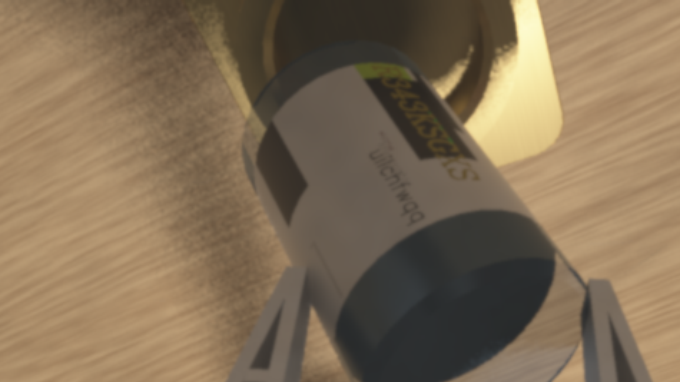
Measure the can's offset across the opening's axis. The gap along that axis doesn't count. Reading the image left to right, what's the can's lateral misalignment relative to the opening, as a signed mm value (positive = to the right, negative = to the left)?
-10 mm

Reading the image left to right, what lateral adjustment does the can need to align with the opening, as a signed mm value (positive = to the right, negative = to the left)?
+10 mm

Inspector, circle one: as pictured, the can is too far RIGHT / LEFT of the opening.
Left

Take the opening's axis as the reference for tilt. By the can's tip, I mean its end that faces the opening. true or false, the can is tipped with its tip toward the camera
true

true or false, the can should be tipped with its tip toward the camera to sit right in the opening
false

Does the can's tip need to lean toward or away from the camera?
It needs to lean away from the camera.

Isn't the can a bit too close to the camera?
No

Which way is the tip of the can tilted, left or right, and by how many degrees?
Left, 20 degrees
